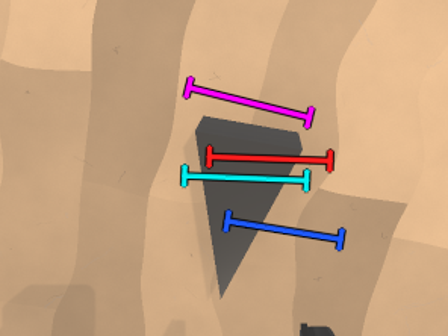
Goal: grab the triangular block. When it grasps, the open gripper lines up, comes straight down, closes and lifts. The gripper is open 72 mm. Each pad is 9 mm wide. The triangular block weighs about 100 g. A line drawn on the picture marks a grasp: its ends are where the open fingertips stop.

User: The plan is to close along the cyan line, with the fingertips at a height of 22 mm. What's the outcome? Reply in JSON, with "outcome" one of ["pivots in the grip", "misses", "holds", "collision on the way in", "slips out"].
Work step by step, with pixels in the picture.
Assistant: Open fingertips: (184, 175) and (306, 180)
Way in: clear.
The fingers overlap it by 17 mm from their tips.
Width at the pads: 45 mm
Once gripped, the pads press on it about 15° from head-on.
Weight: about 100 g
Center of mass: (240, 184), 6 mm horizontally from the middle of where it's gripped
The pads can hold that.
Answer: {"outcome": "holds"}
